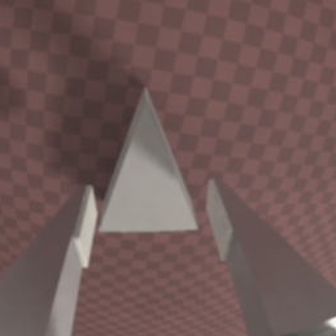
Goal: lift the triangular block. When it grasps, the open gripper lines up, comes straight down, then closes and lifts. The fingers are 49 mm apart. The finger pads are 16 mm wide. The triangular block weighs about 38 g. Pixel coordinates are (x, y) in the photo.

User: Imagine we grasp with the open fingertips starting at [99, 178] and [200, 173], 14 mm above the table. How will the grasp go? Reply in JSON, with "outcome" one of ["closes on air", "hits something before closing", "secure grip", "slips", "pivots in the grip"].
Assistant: {"outcome": "secure grip"}
